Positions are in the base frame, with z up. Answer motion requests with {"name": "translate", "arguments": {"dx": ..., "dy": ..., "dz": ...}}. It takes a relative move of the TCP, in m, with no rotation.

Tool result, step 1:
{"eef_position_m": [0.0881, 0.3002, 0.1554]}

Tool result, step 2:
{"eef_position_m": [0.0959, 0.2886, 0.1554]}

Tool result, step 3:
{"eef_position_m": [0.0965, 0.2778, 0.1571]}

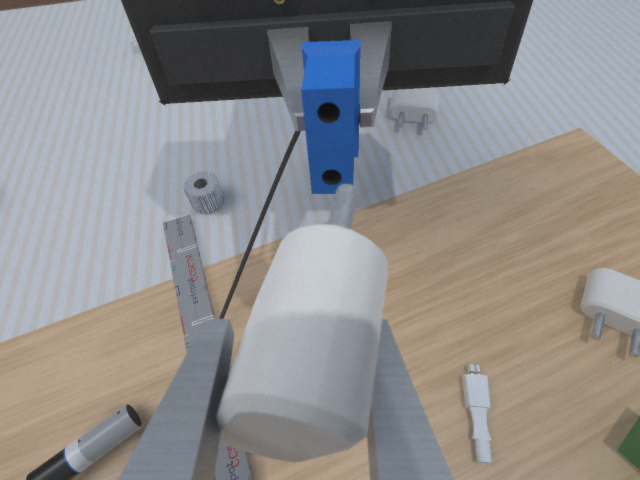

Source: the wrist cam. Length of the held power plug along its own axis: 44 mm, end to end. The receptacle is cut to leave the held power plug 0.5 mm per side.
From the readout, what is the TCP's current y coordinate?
0.2778
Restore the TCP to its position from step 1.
{"name": "translate", "arguments": {"dx": -0.0084, "dy": 0.0224, "dz": -0.0017}}
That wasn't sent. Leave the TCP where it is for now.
{"name": "translate", "arguments": {"dx": 0.0000, "dy": 0.0000, "dz": 0.0000}}
